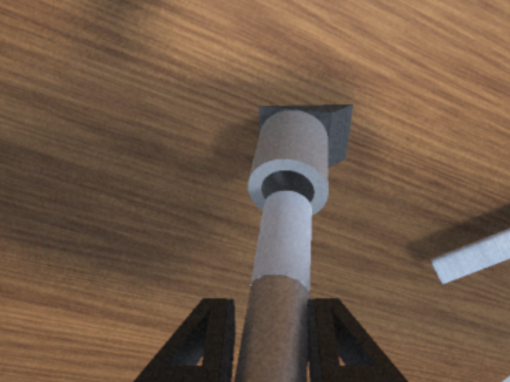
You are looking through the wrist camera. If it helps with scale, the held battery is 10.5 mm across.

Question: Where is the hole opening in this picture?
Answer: [287, 190]
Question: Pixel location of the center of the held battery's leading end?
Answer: [287, 207]
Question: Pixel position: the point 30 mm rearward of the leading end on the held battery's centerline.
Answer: [273, 358]
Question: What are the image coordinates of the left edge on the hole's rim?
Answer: [261, 187]
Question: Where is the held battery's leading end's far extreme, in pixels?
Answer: [285, 224]
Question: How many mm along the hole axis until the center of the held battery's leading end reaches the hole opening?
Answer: 1.3 mm
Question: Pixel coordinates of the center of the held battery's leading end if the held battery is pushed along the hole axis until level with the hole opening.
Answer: [288, 203]
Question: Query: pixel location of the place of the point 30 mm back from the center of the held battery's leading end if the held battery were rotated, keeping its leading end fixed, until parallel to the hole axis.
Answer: [271, 360]
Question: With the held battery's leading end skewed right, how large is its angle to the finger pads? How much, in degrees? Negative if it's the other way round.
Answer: 6
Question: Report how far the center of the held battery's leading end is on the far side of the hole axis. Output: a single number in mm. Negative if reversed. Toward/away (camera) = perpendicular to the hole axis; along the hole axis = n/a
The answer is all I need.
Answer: 3.7
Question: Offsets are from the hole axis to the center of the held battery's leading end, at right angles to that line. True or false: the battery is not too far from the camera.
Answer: False
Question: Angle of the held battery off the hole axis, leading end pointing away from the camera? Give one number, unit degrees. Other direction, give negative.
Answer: 1
